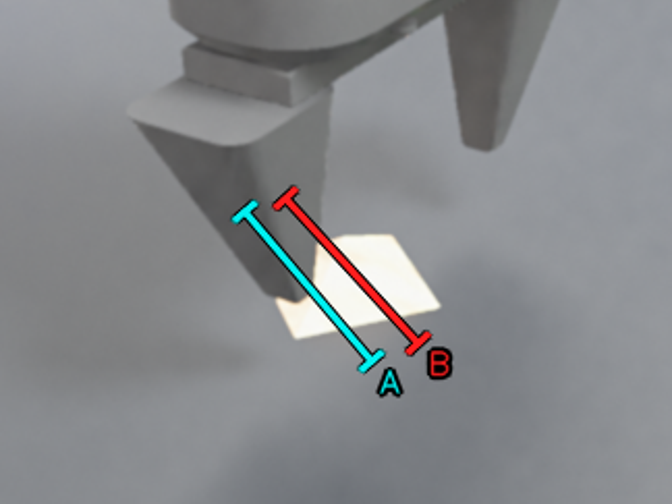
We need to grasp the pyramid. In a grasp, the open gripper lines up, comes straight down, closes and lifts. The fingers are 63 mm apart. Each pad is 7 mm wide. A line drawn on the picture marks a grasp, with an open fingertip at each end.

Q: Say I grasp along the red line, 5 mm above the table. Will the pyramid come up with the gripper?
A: No
